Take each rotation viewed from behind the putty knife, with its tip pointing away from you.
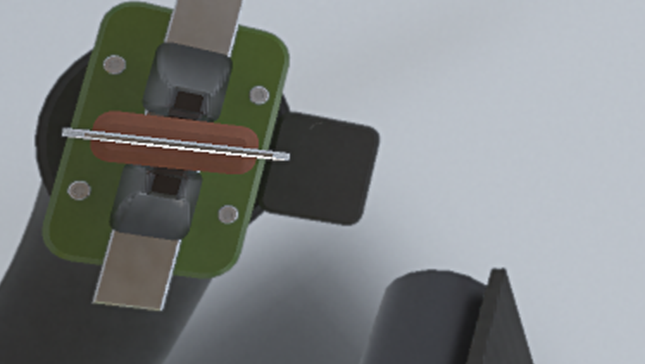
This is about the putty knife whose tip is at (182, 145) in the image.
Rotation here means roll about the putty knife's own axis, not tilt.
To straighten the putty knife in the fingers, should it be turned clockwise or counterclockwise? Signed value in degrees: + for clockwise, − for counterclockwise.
-5
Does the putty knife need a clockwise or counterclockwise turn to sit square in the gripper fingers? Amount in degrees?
counterclockwise, 5°
